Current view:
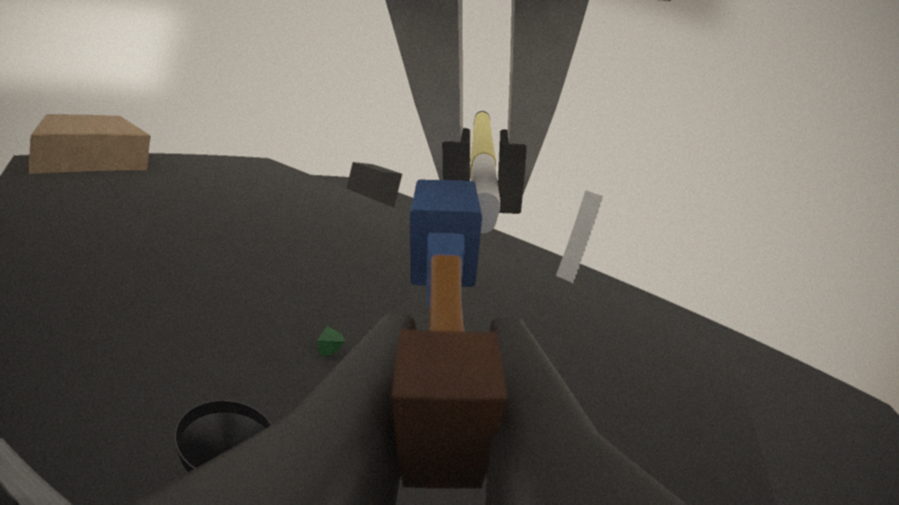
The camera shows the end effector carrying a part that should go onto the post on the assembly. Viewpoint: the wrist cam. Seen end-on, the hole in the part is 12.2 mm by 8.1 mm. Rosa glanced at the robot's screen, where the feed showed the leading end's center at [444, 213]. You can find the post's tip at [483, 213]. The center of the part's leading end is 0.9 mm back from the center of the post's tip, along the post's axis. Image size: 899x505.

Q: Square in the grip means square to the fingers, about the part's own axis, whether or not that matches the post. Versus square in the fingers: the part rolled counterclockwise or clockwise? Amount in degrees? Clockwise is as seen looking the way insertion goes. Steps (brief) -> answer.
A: Across its leading end, its midline runs from [415, 212] to [473, 214]
Square in the fingers, that would run from [415, 214] to [473, 213]
So it's rolled about 4° clockwise
Answer: clockwise, 4°

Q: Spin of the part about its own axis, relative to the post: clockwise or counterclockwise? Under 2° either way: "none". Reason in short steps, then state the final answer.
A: Across its leading end, its midline runs from [415, 212] to [473, 214]
Matched to the post, that would run from [416, 209] to [472, 218]
So it's rolled about 7° counterclockwise
Answer: counterclockwise

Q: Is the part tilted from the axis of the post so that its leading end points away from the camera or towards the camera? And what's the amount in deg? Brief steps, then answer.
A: If it were straight, the part would be seen about 25° from end-on
It's seen about 25° from end-on
Its back end leans 25 - 25 = 0°
Answer: 0°

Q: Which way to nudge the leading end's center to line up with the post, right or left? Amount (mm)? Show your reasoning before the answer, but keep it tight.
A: Leading end at [444, 213], post at [483, 213]
Gap along the axis ≈ 0.9 mm
Pushed straight on, it lands at [444, 212]
Its miss has a component of 38.8 px left
Scale that way ≈ 3.78 px/mm
Offset = 38.8 / 3.78 = 10.3 mm
Answer: right, 10.3 mm

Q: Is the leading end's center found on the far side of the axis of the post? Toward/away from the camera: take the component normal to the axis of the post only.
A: yes

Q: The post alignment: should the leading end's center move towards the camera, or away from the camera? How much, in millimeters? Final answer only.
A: towards, 0.9 mm

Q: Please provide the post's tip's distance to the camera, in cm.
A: 10.0 cm

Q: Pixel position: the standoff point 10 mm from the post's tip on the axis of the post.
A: [483, 230]

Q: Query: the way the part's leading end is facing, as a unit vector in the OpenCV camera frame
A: [-0.01, -0.51, 0.86]

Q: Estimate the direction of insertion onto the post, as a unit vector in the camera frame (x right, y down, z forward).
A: [0.08, -0.50, 0.86]
